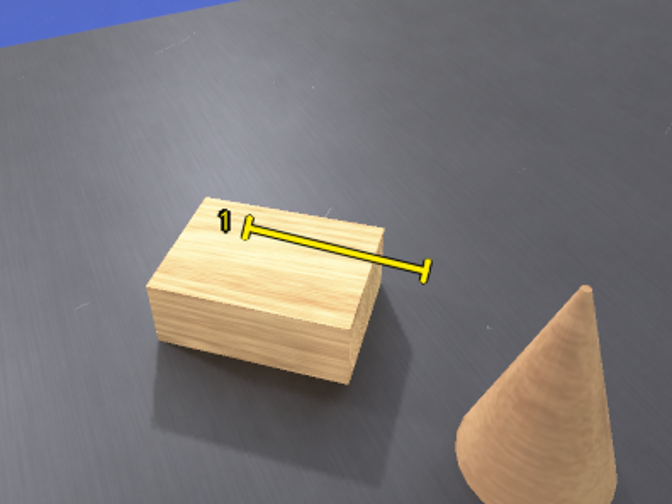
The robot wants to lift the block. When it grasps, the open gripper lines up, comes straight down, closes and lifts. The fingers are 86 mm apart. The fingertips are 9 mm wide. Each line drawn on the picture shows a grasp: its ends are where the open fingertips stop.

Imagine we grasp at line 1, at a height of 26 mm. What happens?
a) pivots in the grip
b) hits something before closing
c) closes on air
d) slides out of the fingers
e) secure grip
b
